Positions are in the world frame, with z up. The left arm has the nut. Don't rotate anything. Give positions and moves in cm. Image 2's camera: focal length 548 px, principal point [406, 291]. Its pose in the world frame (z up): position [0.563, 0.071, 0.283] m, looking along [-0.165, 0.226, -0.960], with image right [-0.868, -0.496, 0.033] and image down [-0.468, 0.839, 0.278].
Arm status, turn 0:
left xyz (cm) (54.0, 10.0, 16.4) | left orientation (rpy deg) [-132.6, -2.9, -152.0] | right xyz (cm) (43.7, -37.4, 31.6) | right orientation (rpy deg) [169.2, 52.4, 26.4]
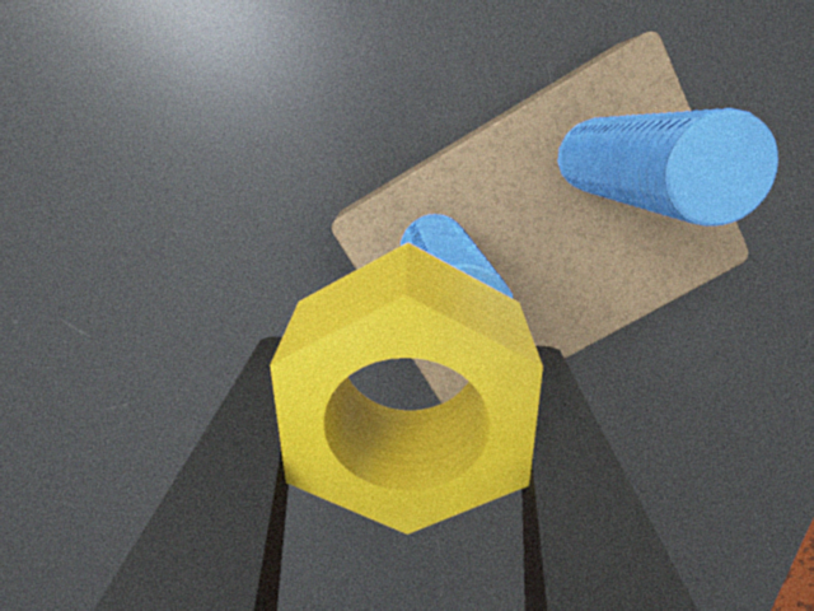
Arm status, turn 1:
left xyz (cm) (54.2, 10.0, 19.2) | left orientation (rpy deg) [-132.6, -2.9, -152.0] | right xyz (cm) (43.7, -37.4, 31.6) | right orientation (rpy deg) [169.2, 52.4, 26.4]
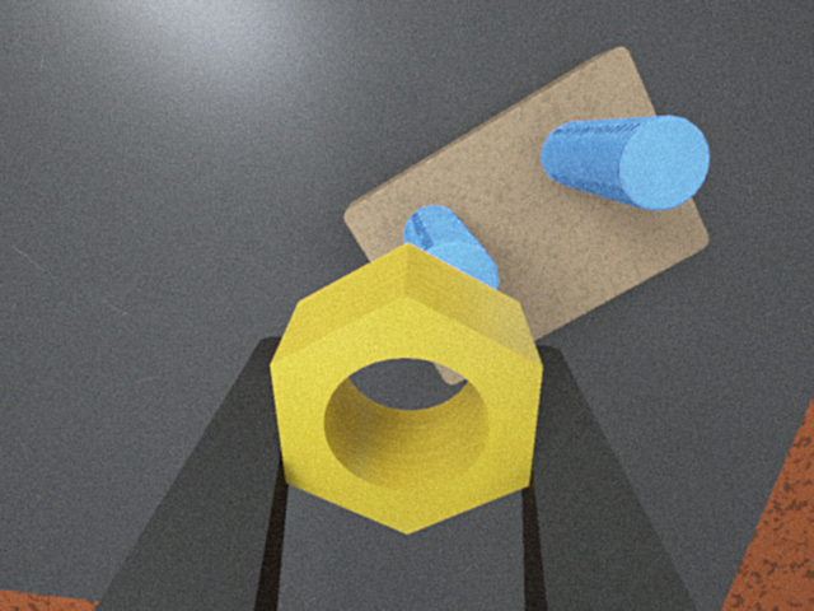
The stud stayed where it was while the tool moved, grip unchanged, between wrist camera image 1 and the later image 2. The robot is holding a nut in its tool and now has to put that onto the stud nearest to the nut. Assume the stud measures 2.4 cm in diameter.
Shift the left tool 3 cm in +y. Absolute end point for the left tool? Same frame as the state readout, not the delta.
(54.2, 13.0, 19.2)
